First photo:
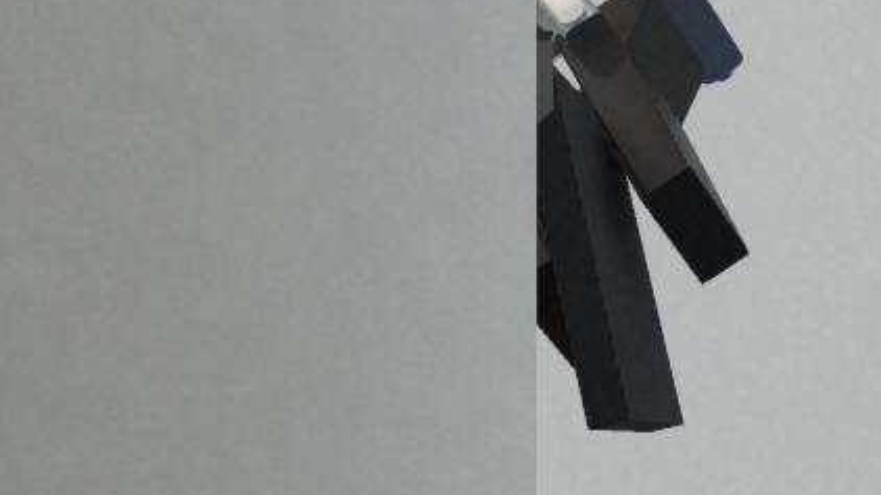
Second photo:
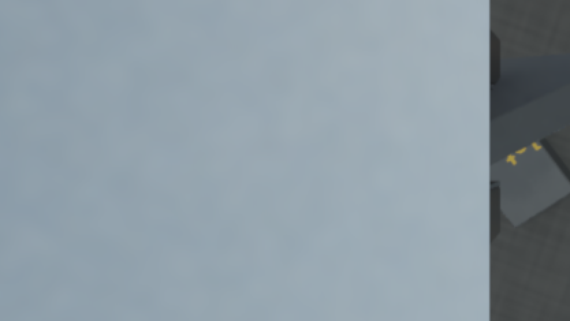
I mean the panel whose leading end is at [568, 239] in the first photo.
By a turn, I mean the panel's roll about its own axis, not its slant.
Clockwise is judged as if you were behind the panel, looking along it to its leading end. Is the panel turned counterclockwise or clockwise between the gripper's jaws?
Counterclockwise
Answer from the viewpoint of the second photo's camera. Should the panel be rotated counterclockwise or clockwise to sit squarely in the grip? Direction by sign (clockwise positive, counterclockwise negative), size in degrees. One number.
19.8
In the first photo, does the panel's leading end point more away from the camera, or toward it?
Toward
